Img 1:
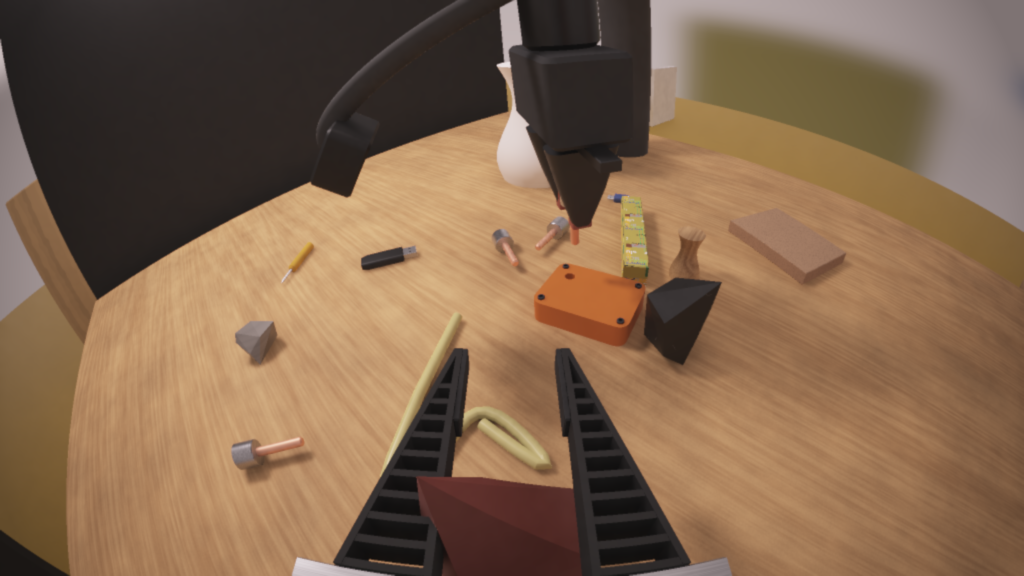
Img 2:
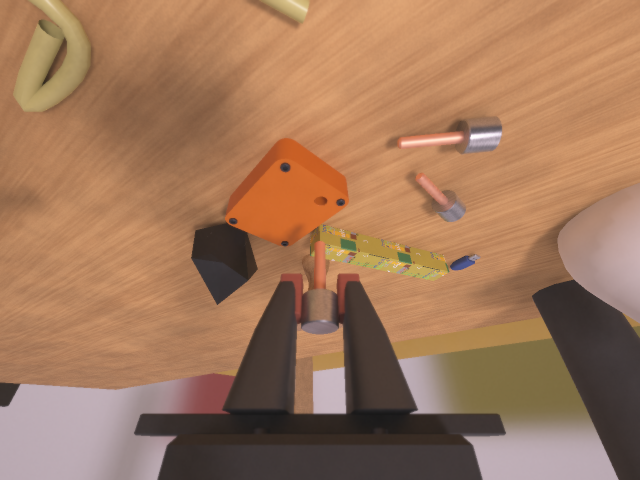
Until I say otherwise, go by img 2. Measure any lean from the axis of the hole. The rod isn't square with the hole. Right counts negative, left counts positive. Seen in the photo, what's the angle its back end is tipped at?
2°

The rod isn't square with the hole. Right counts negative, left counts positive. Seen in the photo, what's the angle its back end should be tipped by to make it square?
-2°

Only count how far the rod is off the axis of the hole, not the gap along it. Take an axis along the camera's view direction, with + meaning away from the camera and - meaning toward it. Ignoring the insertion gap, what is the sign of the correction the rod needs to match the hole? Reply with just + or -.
-

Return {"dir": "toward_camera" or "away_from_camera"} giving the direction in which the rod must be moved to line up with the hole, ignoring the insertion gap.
{"dir": "toward_camera"}

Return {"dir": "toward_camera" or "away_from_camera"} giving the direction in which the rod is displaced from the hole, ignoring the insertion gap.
{"dir": "away_from_camera"}

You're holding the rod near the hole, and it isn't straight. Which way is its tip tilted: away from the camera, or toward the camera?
away

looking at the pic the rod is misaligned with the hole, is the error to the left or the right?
to the left

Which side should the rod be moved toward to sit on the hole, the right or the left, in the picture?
right
